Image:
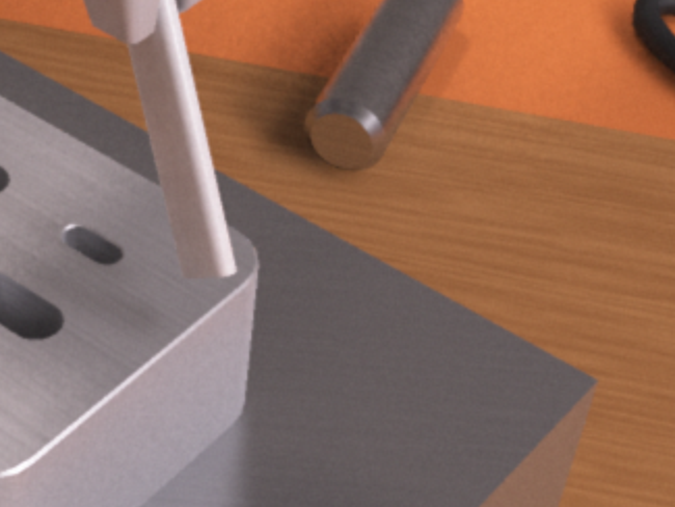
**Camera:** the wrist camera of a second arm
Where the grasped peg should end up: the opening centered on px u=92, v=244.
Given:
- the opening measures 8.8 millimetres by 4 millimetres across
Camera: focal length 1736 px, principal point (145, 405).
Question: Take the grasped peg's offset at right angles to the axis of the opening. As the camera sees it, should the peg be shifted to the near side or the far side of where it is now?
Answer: the far side
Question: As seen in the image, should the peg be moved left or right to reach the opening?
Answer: Left
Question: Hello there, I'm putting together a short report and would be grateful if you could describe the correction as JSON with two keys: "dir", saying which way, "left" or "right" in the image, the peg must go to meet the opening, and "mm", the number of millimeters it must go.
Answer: {"dir": "left", "mm": 15}
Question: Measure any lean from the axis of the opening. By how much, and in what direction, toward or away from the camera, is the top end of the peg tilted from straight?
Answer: 29° away from the camera
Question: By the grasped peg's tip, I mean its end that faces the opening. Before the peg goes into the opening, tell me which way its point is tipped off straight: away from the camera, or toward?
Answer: Toward
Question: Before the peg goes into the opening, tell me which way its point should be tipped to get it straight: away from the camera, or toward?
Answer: Away
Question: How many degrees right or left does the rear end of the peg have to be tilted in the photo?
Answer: 16° right.
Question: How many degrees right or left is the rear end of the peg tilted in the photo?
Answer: 16° left.
